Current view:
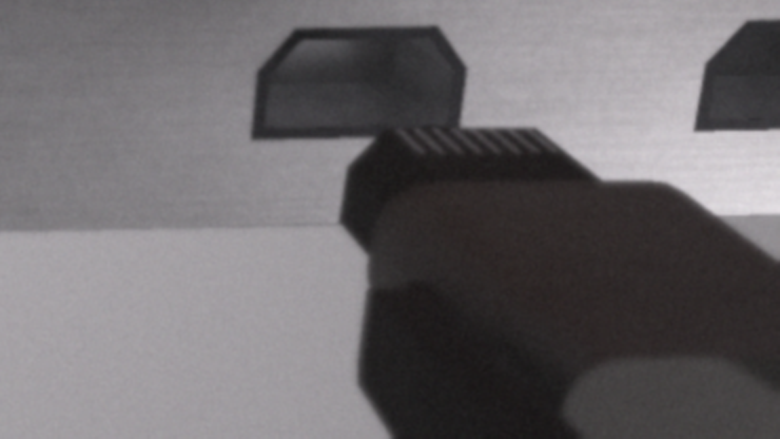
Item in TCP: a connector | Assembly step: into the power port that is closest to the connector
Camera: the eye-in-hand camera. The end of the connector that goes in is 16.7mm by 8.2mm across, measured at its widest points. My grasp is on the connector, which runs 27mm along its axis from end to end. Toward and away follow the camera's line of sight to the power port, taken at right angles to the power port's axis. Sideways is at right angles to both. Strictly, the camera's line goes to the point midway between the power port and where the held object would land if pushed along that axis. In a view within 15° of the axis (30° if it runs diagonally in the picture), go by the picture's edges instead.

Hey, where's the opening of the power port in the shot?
[360, 83]
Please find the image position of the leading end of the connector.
[450, 173]
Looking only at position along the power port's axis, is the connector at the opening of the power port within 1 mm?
No
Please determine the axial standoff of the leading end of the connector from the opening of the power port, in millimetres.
16.9 mm
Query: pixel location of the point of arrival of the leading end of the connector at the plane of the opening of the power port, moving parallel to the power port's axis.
[341, 83]
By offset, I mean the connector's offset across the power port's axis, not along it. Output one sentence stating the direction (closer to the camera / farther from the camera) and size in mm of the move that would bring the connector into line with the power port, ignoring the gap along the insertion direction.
Move it 1.4 mm farther from the camera.
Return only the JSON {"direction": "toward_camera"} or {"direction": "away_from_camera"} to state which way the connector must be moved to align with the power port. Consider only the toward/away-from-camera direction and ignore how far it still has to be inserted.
{"direction": "away_from_camera"}
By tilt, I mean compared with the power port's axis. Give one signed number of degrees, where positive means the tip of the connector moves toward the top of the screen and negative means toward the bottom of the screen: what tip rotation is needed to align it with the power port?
-3
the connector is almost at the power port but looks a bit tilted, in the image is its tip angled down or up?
its tip is angled up.
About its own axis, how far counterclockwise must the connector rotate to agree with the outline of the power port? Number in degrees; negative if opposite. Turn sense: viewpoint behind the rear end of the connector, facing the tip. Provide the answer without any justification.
+1
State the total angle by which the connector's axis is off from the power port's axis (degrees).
3°
